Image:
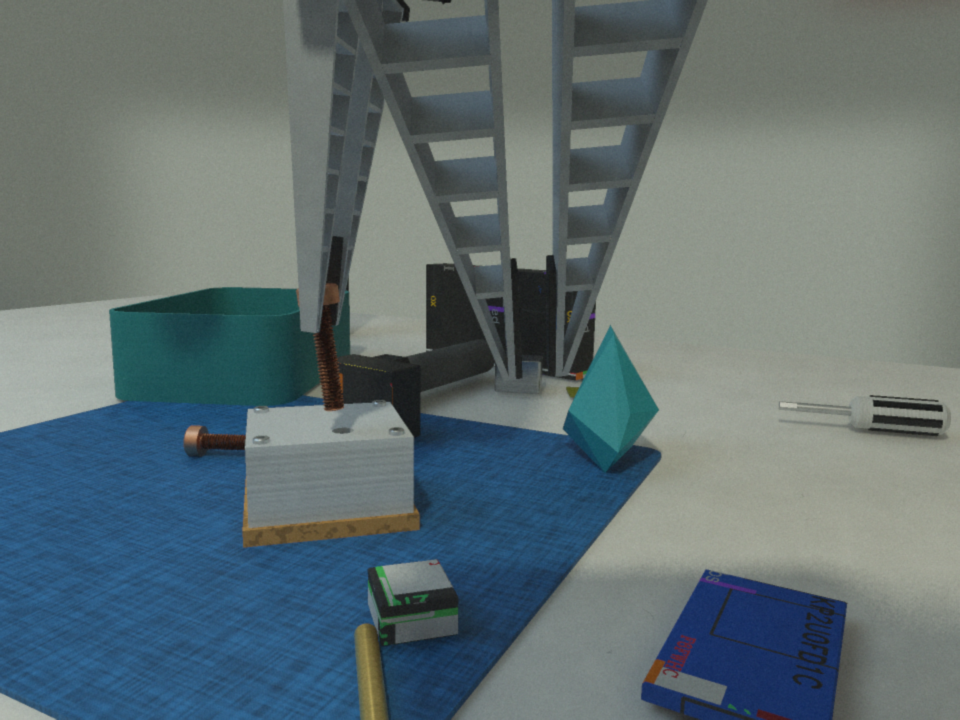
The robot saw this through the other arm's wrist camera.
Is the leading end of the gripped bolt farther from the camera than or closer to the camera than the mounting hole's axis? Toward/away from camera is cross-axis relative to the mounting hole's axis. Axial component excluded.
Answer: closer
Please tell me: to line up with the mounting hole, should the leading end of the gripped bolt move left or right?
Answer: right
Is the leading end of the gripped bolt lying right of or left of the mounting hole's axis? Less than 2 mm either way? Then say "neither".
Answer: left
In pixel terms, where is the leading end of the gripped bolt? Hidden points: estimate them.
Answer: [334, 408]
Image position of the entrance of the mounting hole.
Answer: [342, 430]
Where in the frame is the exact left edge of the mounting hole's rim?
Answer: [331, 431]
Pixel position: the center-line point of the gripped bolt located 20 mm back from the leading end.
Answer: [326, 357]
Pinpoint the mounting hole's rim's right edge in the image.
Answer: [353, 430]
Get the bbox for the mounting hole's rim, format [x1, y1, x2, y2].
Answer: [331, 427, 353, 433]
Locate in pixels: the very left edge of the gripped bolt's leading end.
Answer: [324, 410]
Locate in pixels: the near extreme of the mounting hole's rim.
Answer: [343, 433]
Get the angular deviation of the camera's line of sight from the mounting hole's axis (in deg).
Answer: 74
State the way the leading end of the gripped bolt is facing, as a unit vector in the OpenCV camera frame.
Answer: [0.10, 0.98, 0.18]
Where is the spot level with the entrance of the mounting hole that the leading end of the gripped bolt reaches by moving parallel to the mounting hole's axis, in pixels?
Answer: [334, 432]
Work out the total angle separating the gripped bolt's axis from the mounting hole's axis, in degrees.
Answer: 7
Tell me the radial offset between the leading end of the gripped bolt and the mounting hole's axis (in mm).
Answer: 4.1
